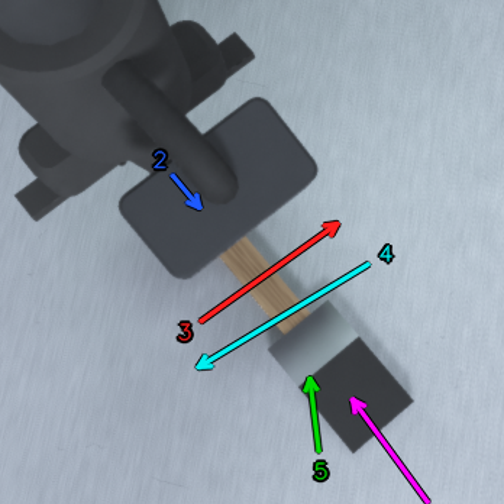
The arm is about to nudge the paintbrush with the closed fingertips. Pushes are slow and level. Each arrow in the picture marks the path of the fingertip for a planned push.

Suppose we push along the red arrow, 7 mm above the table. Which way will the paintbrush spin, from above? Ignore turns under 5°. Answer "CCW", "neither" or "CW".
CW
